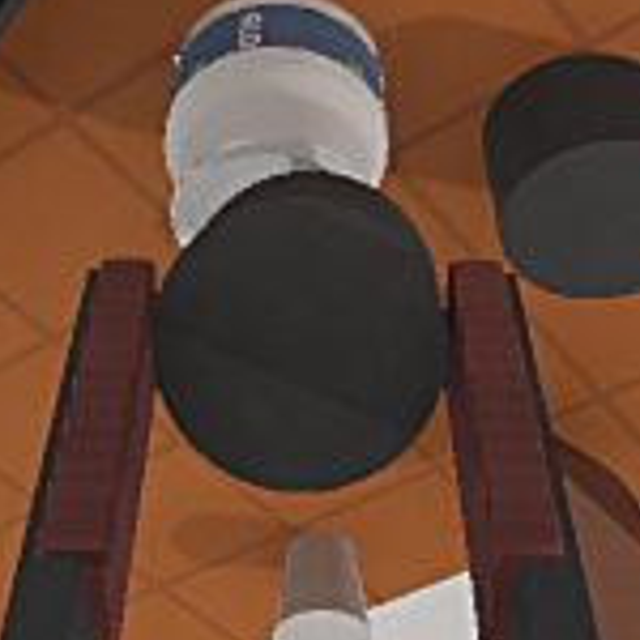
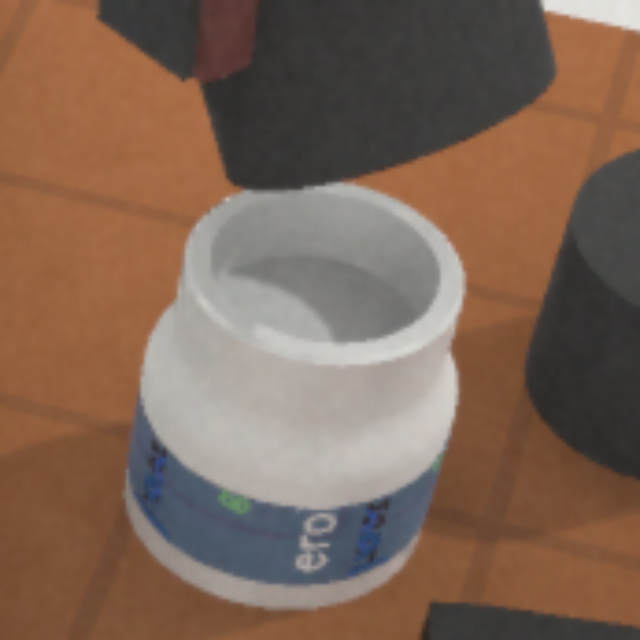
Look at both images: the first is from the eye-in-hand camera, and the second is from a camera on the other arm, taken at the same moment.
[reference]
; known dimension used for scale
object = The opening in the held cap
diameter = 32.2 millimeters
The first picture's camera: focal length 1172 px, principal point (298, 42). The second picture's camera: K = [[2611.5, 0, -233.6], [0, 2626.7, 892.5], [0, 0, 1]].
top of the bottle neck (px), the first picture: (273, 218)
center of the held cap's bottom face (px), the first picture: (310, 297)
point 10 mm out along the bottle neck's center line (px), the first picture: (272, 267)
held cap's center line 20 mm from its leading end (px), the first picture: (299, 336)
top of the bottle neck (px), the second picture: (324, 265)
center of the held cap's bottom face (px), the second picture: (388, 124)
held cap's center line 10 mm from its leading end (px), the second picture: (364, 31)
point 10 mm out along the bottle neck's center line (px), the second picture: (341, 191)
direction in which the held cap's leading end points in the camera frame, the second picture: [0.35, 0.84, 0.42]
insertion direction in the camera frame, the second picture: [-0.01, 0.60, 0.80]
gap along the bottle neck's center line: 16 mm
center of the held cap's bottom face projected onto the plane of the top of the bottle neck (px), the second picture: (360, 245)
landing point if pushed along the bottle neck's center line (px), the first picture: (310, 216)
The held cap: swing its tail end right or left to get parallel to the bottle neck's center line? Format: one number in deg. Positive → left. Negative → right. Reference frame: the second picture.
-27
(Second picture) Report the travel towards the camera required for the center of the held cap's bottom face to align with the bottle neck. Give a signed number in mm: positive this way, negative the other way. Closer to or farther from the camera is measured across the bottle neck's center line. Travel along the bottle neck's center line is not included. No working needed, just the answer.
+4
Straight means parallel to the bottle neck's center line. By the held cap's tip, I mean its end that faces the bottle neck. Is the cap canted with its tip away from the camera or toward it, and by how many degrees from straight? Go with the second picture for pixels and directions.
Tip toward the camera, 20°
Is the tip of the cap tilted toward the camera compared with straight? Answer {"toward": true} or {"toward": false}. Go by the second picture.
{"toward": true}
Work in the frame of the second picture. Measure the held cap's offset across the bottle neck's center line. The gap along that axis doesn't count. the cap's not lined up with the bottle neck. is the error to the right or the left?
to the right
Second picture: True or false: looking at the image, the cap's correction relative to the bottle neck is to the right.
False
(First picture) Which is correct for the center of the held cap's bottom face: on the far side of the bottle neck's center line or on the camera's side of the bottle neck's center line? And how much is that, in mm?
camera's side, 1 mm
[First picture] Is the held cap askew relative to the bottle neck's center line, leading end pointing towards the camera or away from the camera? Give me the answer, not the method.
away
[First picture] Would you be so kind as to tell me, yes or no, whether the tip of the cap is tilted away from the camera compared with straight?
Yes
